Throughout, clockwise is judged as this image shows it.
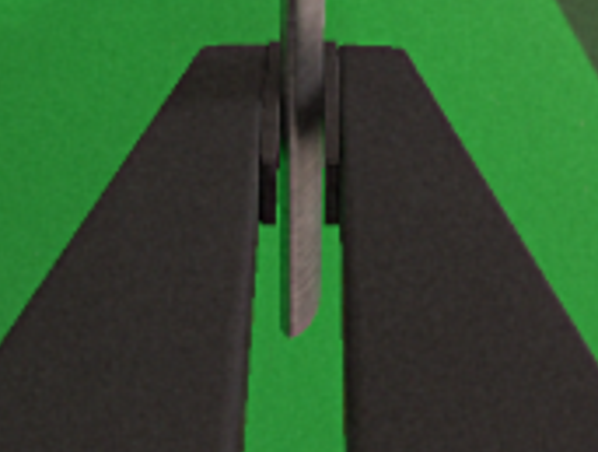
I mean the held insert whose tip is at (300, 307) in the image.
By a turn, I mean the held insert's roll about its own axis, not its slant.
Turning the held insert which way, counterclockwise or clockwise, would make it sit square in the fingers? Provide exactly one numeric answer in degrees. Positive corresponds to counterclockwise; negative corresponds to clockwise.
15

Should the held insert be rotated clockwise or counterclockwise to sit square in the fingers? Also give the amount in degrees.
Counterclockwise, 15°
